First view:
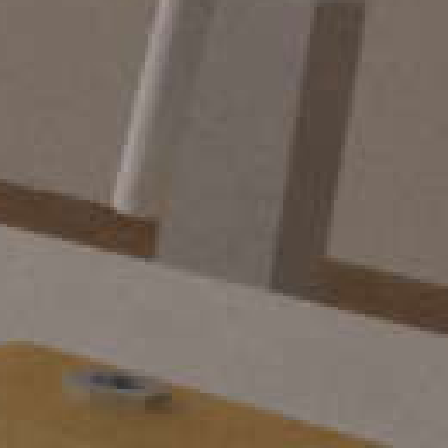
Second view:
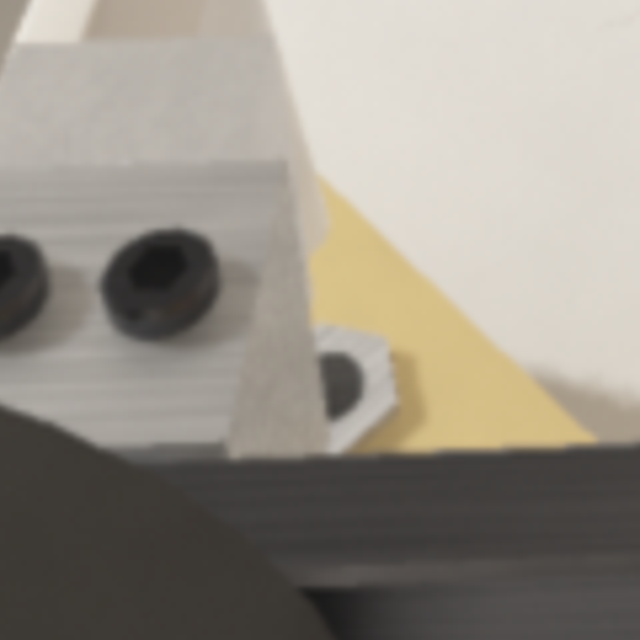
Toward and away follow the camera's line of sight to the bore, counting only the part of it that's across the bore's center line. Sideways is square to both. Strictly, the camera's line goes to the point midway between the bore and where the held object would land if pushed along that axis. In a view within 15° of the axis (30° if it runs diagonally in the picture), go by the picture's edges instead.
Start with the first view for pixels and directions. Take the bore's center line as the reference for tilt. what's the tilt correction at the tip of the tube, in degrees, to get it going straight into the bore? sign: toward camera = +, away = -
+8°

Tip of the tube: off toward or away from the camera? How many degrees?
Away, 8°

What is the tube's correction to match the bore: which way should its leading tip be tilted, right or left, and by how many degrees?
Right, 4 degrees

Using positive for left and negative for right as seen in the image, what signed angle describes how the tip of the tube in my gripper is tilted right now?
4°

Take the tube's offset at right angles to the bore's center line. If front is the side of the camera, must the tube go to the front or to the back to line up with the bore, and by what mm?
To the front, 2.4 mm.

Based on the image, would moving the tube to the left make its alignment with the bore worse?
Yes

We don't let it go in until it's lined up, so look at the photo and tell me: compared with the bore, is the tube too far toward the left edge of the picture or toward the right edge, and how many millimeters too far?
Toward the left edge, 0.9 mm

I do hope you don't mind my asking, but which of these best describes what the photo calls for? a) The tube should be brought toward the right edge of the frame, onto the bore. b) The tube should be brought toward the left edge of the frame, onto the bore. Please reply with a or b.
a
